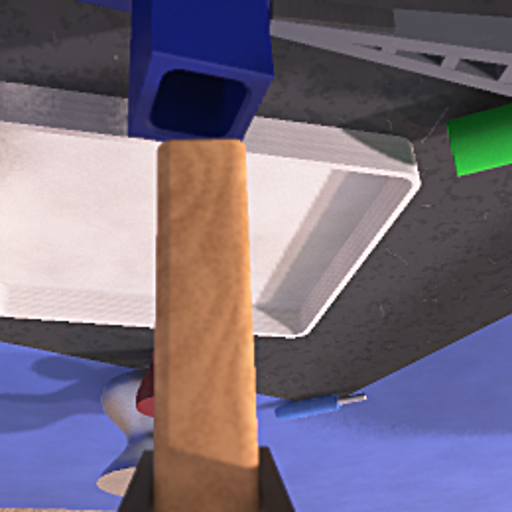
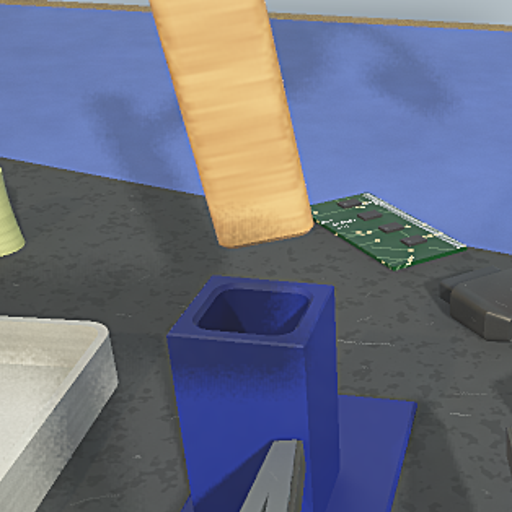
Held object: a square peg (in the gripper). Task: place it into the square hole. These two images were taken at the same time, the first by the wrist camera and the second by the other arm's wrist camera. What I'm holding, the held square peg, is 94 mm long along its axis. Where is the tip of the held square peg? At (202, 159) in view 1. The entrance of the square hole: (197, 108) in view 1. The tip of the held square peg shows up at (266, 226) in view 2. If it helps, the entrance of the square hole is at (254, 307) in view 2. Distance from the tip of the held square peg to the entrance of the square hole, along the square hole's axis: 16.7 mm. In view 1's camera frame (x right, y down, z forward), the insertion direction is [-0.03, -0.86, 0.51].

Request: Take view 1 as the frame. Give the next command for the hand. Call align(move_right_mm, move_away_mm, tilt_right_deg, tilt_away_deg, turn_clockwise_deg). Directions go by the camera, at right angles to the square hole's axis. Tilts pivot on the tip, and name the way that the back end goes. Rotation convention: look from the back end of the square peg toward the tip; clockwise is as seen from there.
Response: align(-0.8, 3.4, 1, -9, 18)
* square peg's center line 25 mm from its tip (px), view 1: (203, 277)
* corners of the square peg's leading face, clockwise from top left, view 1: (160, 139), (241, 138), (239, 177), (166, 178)
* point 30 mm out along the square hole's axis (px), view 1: (200, 225)
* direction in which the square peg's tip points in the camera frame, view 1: [-0.02, -0.93, 0.36]
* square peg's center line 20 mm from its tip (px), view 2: (238, 114)
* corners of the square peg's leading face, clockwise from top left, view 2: (225, 219), (304, 203), (310, 233), (225, 250)
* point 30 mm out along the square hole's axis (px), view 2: (240, 151)
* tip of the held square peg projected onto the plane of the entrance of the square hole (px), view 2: (272, 308)
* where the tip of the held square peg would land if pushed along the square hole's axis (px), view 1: (200, 97)
